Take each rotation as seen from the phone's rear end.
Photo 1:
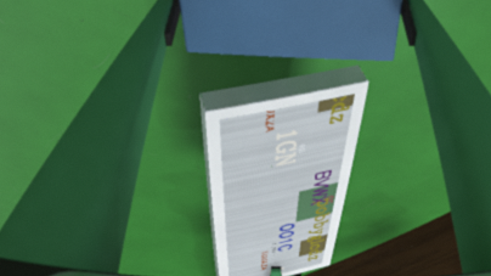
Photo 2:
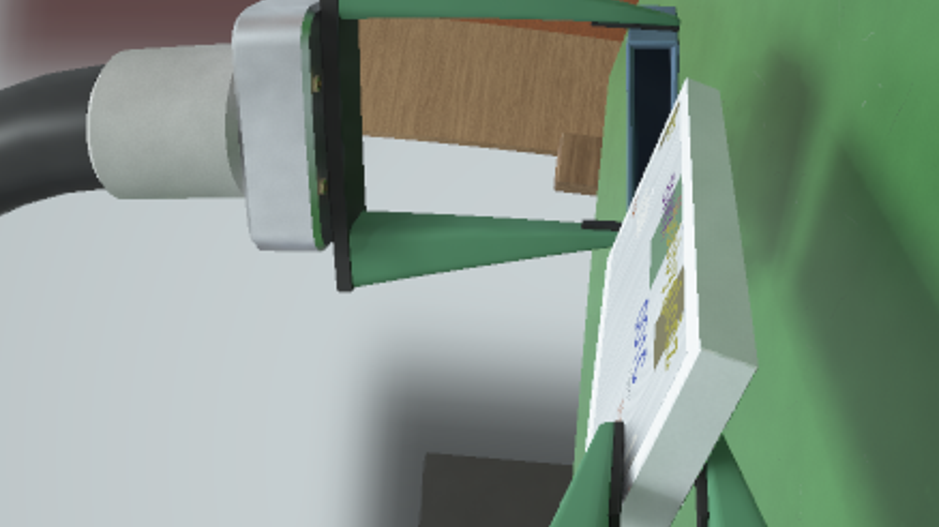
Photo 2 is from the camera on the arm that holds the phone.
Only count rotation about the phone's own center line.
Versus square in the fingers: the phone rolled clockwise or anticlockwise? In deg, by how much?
22° clockwise
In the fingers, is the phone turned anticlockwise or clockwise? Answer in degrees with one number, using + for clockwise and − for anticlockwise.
22
